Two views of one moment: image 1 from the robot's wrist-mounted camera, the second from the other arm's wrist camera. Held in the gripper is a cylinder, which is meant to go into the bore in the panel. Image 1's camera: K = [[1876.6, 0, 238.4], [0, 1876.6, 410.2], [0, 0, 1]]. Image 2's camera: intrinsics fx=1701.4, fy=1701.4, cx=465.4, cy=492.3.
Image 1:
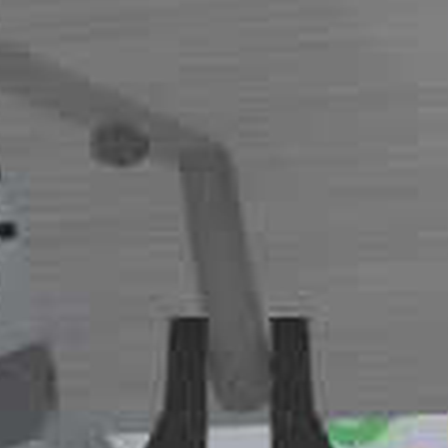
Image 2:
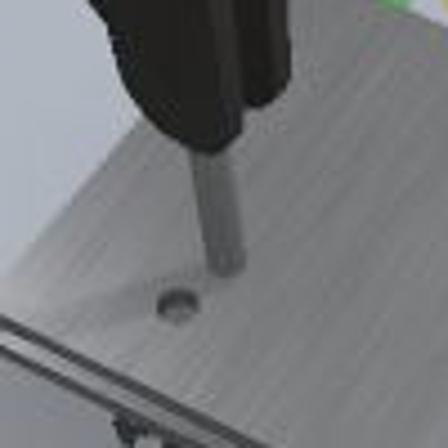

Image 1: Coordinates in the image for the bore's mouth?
(119, 145)

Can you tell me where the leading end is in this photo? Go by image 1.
(206, 166)

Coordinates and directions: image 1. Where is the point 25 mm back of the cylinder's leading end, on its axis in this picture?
(239, 363)

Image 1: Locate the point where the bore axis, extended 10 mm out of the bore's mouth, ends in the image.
(114, 229)

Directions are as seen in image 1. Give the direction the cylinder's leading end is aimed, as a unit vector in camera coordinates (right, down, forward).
[-0.11, -0.69, 0.71]

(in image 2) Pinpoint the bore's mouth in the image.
(177, 306)

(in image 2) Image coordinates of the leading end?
(227, 262)

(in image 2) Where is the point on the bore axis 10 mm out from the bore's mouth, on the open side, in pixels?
(166, 253)

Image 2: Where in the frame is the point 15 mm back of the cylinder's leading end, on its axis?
(211, 162)

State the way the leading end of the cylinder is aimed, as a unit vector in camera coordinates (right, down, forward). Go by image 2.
[0.01, 0.62, 0.78]

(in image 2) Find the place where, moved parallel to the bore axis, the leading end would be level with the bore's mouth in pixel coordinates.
(228, 269)

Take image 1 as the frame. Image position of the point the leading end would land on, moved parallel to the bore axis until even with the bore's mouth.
(206, 157)

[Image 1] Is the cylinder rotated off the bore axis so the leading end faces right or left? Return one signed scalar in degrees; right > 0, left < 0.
-6

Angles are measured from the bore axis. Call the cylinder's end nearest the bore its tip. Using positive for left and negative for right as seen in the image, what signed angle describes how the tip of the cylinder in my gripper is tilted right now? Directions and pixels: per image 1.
6°

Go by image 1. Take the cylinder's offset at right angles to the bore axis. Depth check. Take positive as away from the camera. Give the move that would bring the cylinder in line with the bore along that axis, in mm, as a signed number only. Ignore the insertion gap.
-0.9

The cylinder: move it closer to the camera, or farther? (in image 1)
Closer

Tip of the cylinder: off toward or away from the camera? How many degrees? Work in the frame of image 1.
Away, 7°

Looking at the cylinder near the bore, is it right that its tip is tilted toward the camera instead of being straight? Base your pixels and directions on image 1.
No
